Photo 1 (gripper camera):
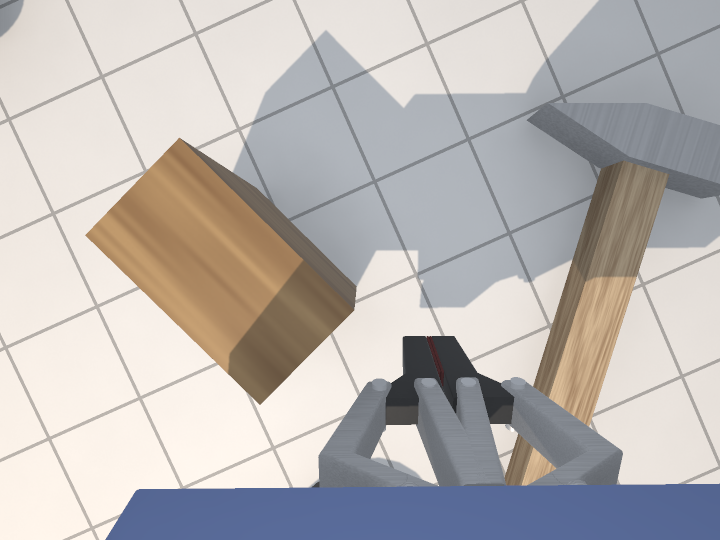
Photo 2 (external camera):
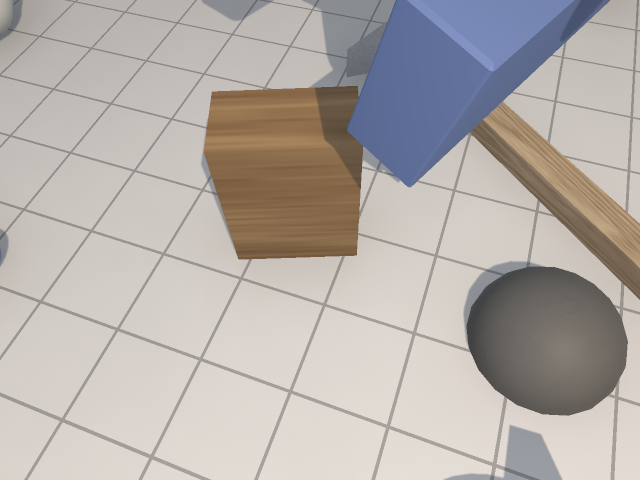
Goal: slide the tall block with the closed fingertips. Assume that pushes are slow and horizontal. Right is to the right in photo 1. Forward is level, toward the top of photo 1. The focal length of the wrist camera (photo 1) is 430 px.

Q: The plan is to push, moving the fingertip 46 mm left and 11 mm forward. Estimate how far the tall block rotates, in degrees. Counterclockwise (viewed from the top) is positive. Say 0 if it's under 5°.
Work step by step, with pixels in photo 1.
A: The push goes from (428, 346) to (310, 319).
In photo 1, it goes mostly left.
The center of mass is at (258, 268). Projected to the push's height, it's at (268, 266).
The push's line passes below the center of mass.
Pushing left, below the center of mass, turns it clockwise.
Answer: -26
